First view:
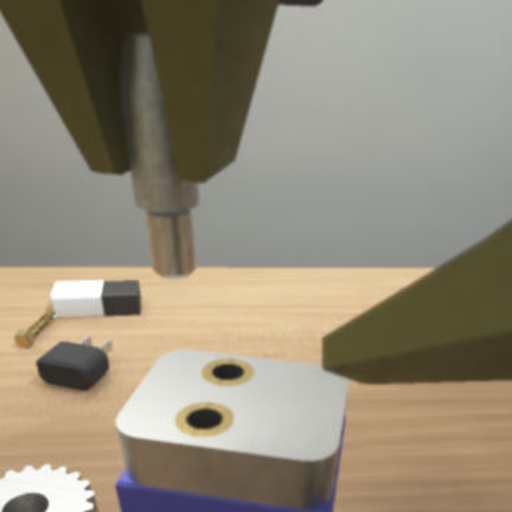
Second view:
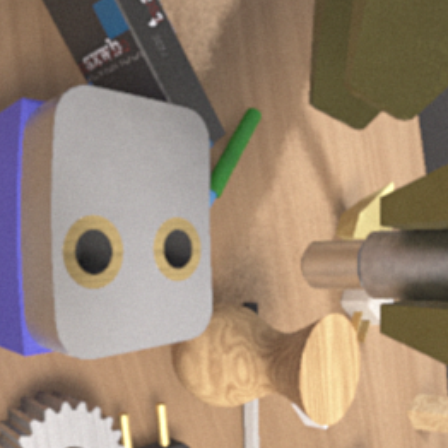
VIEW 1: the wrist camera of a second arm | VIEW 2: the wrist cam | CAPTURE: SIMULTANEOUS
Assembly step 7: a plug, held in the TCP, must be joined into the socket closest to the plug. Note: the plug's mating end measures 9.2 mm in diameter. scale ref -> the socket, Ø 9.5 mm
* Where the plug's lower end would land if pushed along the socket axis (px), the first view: (189, 418)
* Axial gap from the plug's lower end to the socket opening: 37.5 mm
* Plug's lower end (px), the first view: (175, 273)
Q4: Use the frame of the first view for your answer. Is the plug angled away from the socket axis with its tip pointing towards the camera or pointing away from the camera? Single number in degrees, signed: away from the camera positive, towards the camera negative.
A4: 1
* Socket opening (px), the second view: (178, 249)
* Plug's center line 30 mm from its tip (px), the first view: (157, 103)
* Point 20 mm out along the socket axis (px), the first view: (199, 348)
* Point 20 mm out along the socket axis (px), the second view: (239, 247)
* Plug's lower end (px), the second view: (310, 264)
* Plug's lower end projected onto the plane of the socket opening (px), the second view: (180, 264)
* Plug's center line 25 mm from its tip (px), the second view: (434, 265)
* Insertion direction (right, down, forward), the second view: [-0.86, 0.00, 0.50]
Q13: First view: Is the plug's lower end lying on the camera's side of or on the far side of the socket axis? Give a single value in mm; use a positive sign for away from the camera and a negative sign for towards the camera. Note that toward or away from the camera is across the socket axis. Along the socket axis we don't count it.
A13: 0.7
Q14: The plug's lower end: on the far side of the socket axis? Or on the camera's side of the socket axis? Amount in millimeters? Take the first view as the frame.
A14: Far side, 0.7 mm
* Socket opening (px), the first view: (204, 418)
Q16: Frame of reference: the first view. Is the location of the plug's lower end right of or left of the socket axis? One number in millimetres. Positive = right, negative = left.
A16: -3.7
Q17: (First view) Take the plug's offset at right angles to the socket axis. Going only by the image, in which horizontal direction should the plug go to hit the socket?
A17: Rightward
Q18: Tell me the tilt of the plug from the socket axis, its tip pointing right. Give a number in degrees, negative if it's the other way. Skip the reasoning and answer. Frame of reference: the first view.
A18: 0
